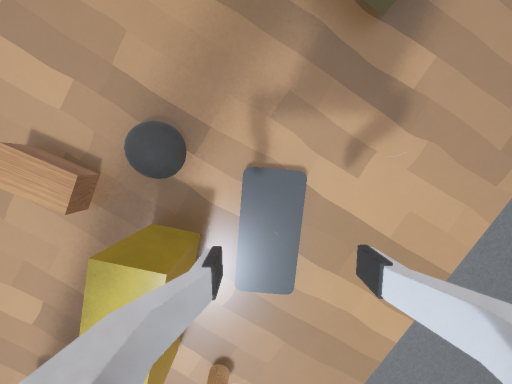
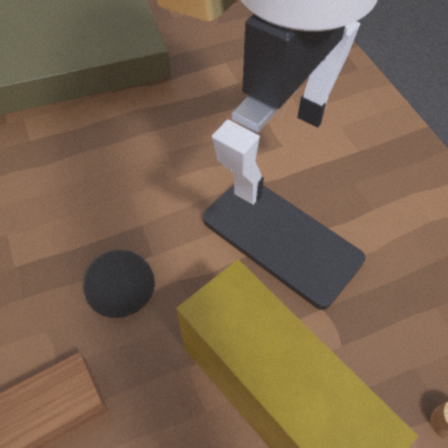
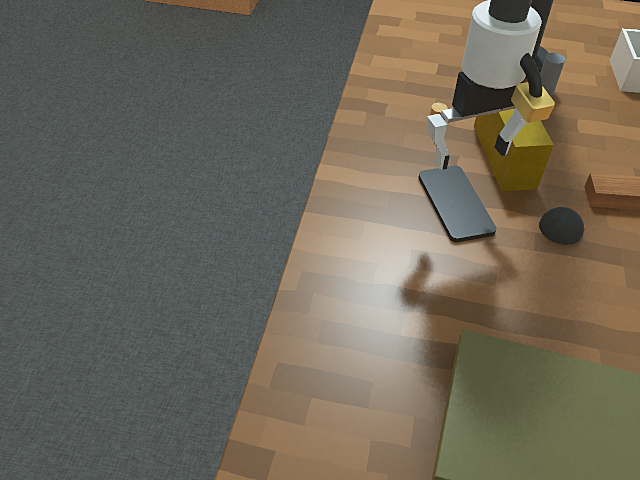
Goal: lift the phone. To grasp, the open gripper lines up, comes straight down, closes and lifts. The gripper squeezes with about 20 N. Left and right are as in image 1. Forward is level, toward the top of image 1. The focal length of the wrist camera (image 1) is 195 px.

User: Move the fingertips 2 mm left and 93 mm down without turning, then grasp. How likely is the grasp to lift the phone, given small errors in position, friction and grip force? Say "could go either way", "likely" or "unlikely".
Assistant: likely

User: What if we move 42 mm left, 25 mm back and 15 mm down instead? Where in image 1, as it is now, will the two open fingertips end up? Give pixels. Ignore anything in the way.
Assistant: [164, 286] and [279, 285]

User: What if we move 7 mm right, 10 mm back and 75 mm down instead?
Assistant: [243, 233] and [323, 232]
